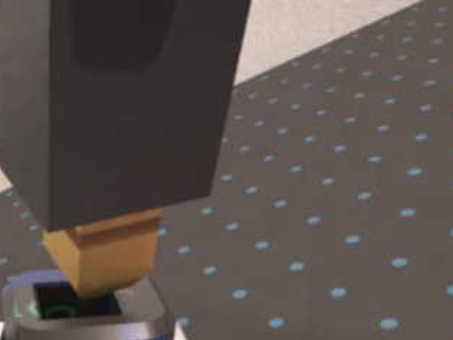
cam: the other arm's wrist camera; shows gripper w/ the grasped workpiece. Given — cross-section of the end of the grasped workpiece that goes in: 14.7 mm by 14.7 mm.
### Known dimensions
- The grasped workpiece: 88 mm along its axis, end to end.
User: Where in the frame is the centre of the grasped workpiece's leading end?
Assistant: (95, 276)
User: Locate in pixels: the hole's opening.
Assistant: (77, 297)
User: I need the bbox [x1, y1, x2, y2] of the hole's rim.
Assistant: [35, 279, 124, 319]
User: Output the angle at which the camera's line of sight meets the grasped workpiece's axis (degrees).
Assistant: 52
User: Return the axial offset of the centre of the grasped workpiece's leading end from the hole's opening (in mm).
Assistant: 4.4
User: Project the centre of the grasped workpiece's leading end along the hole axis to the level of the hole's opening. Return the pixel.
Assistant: (95, 297)
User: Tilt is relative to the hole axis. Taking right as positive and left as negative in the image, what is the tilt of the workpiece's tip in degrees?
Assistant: -3°
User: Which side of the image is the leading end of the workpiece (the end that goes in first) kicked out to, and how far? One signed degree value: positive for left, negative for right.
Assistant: 3°
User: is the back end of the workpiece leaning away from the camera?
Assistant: no
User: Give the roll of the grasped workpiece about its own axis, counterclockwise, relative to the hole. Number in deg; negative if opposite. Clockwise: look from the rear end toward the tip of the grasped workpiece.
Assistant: +18
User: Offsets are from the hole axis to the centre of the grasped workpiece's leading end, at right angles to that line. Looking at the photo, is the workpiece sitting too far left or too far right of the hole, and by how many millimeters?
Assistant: Too far right, 3.4 mm
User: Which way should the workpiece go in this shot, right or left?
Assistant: It should go left.
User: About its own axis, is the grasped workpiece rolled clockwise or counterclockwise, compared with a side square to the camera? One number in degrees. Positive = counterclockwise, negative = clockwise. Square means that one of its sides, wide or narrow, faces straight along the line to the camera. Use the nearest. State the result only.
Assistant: +29
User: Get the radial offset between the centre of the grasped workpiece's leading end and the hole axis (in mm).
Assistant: 3.4
